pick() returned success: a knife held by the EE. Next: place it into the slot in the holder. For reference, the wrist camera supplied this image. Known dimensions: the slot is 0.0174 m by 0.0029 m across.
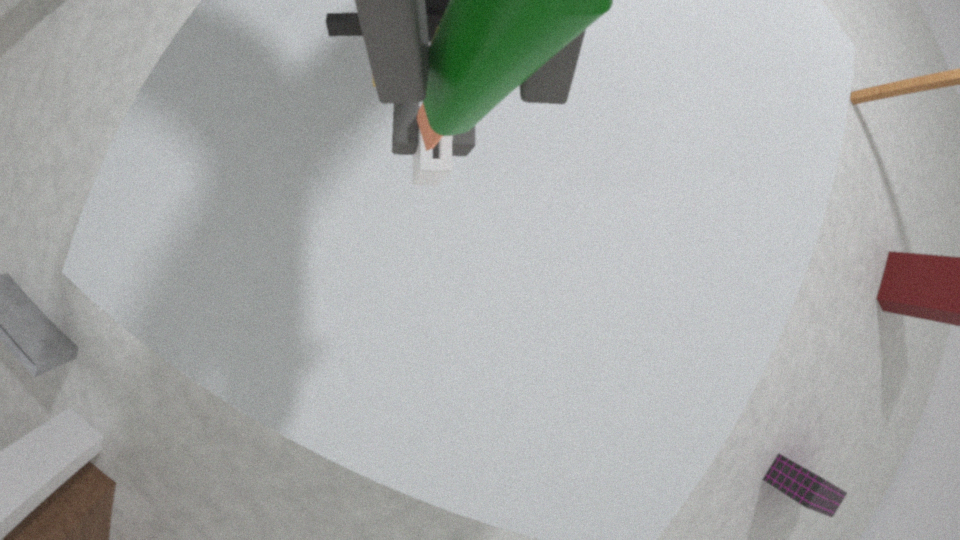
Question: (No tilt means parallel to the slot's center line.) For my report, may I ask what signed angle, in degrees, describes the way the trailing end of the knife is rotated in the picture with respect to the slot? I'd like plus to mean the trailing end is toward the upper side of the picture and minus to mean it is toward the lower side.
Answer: +2°

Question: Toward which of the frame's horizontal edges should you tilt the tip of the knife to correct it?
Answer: Toward the top edge

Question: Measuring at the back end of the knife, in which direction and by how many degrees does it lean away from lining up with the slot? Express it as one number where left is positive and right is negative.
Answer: -5°

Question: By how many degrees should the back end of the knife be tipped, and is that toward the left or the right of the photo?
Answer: 5°, toward the left.

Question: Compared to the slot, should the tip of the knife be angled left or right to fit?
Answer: Right.

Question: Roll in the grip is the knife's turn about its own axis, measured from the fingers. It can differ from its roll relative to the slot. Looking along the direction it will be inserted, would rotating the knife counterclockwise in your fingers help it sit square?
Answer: No

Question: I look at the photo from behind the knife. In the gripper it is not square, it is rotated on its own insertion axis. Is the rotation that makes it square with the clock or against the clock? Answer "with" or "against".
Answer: with

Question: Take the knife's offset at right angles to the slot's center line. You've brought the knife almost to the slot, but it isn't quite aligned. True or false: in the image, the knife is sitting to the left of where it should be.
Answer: True

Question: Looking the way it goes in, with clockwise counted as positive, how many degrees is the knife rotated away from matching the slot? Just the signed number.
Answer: -17
